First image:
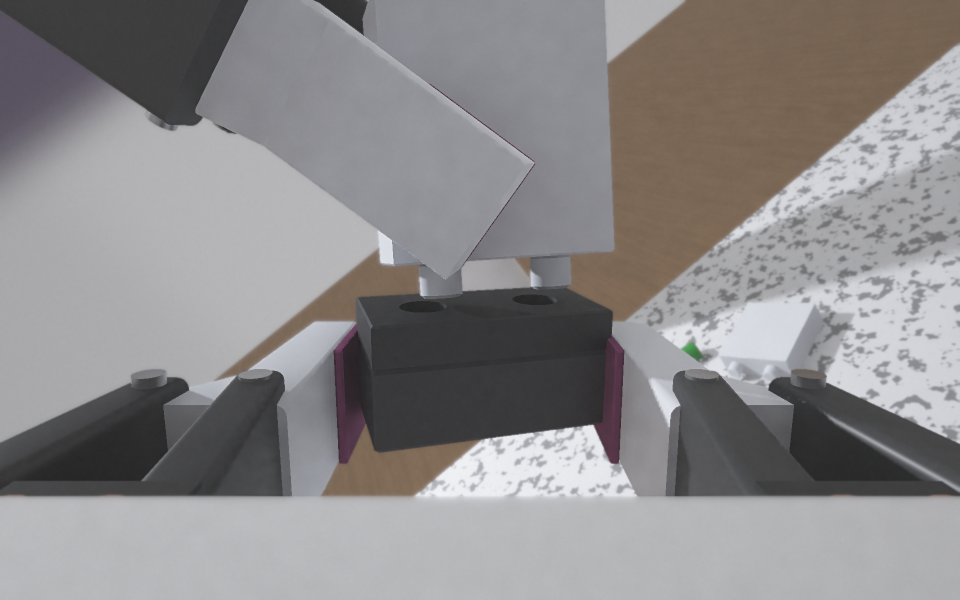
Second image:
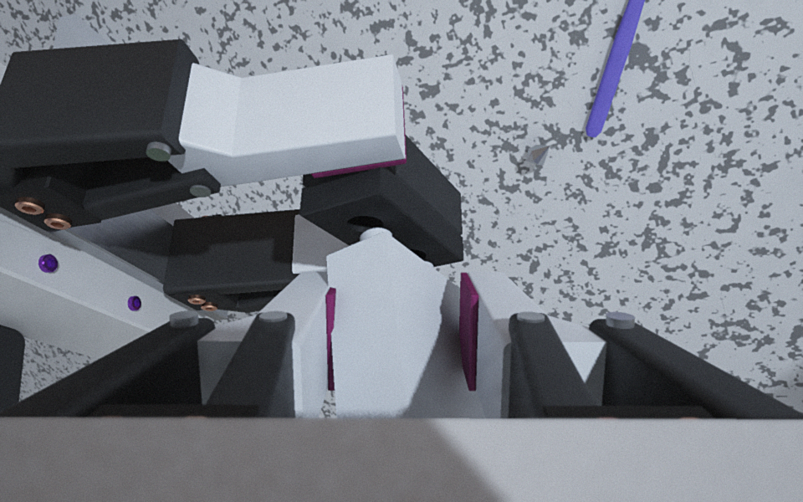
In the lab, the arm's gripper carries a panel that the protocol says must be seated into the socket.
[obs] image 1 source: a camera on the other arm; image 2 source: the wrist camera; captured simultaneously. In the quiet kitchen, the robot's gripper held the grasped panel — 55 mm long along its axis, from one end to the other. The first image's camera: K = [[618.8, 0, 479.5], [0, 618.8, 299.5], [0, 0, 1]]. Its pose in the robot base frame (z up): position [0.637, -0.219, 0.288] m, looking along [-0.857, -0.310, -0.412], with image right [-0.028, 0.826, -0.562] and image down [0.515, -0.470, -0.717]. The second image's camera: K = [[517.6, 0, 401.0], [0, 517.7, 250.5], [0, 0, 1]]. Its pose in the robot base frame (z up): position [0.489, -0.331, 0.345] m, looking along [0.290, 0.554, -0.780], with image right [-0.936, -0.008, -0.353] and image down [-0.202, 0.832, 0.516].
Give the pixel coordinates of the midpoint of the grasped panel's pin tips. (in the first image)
x=498, y=292

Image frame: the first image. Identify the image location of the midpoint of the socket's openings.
x=480, y=303

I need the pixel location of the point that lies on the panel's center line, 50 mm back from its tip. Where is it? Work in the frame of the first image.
x=483, y=33

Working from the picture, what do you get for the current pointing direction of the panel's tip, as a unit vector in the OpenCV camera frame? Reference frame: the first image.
[0.06, 0.99, 0.09]

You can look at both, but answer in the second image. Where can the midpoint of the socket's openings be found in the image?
x=389, y=241

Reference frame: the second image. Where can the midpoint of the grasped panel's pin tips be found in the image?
x=398, y=251

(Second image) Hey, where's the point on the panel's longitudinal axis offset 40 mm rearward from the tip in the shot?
x=419, y=400

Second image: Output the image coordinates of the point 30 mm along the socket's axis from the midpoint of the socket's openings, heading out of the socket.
x=387, y=353

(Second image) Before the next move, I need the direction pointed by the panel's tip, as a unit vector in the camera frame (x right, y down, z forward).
[-0.12, -0.86, 0.49]

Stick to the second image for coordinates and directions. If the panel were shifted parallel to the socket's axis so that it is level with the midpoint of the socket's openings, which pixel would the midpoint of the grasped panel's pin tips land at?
x=398, y=245

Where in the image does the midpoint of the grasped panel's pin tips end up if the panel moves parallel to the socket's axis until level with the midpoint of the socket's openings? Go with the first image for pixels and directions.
x=497, y=301

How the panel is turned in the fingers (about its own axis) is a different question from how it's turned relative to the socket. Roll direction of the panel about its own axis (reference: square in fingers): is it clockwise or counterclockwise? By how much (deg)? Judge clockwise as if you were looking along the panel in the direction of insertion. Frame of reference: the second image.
counterclockwise, 30 degrees

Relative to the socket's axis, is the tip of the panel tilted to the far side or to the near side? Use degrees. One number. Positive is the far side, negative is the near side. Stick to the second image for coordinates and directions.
6

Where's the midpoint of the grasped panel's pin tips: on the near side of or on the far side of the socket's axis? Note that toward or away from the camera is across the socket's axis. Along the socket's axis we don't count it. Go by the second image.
far side

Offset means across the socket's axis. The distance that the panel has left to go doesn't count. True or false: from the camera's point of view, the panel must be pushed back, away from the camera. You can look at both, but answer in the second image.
False

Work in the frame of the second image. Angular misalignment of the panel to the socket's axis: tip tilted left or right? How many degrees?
left, 7 degrees

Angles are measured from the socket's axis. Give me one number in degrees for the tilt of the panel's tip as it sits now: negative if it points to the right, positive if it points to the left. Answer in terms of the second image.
+7°

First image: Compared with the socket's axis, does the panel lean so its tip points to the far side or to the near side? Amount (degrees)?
near side, 8 degrees

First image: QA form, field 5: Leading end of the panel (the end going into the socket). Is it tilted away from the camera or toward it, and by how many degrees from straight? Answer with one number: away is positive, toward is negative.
-8°

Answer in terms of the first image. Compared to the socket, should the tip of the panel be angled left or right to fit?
Left.
